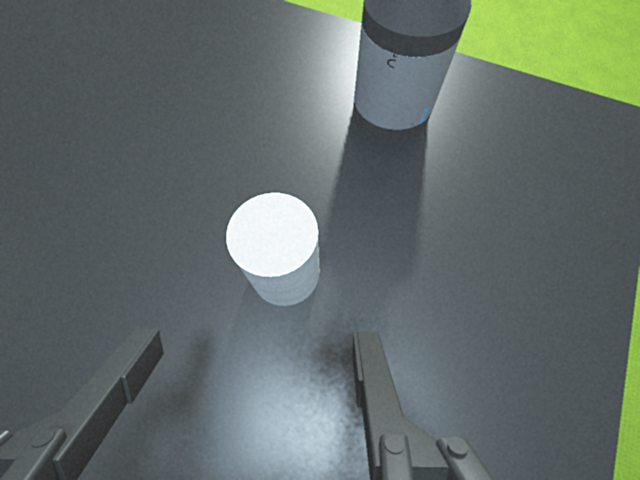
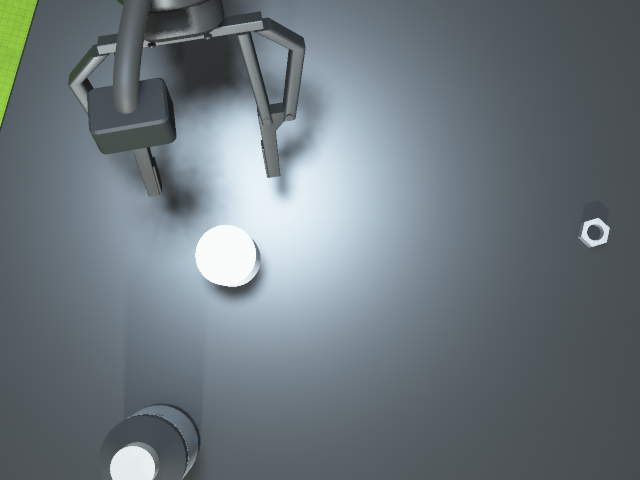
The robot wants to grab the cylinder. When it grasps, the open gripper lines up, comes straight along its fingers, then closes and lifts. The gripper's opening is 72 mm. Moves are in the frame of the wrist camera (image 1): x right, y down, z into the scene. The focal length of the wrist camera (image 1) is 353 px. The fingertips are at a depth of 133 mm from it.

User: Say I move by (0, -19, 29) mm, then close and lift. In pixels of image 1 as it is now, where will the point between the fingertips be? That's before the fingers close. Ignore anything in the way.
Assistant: (269, 282)

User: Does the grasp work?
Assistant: No

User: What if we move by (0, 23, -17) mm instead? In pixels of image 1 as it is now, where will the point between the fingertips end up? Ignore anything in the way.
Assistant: (247, 425)

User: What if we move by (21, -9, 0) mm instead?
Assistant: (313, 318)

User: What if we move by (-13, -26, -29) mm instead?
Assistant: (193, 283)

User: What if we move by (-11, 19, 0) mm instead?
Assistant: (227, 392)

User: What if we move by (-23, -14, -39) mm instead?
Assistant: (142, 331)

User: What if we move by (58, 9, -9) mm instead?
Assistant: (416, 376)

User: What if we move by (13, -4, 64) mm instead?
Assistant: (301, 301)

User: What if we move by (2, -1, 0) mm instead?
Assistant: (261, 341)
